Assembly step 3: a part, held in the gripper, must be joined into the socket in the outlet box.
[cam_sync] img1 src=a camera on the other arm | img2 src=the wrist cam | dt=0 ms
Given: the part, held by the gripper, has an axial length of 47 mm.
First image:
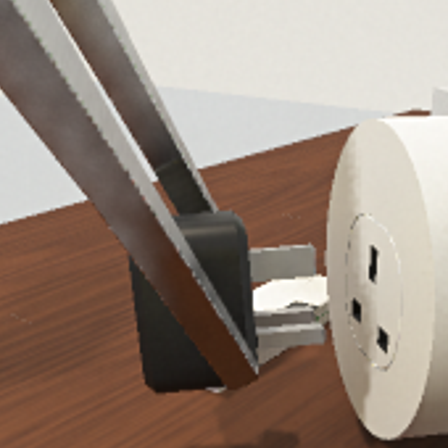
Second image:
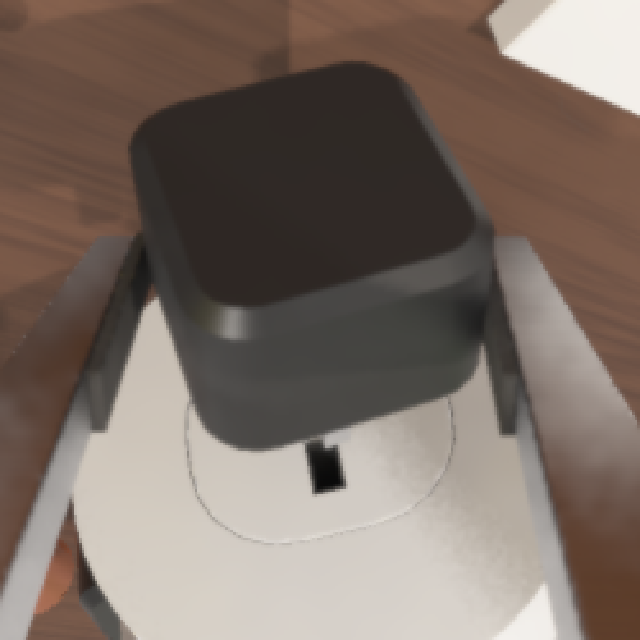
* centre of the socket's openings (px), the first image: [371, 291]
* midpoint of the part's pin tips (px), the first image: [316, 288]
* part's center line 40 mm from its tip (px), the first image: [166, 302]
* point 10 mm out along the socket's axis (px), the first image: [335, 294]
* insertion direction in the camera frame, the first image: [0.97, -0.10, 0.20]
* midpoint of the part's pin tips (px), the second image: [312, 385]
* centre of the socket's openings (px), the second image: [316, 423]
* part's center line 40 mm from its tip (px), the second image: [305, 209]
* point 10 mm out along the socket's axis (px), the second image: [307, 394]
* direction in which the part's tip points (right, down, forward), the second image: [0.04, 0.70, 0.72]
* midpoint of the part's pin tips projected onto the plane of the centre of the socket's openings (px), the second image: [326, 429]
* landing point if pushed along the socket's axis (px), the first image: [370, 284]
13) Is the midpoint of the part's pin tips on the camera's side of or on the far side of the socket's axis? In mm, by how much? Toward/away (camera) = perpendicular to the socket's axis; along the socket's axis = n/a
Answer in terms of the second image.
camera's side, 1.6 mm
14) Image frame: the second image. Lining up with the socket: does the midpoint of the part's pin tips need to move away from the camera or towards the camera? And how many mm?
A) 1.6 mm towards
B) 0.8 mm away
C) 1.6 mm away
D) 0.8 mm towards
C
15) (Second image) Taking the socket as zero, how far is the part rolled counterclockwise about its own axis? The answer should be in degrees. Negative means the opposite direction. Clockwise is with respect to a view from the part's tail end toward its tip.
10
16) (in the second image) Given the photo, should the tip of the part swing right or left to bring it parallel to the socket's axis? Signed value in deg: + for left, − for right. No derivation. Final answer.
-9
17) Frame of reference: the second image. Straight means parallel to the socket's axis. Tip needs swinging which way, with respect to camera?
Away from the camera.
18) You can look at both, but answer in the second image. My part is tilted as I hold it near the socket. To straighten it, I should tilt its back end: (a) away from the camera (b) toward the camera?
b
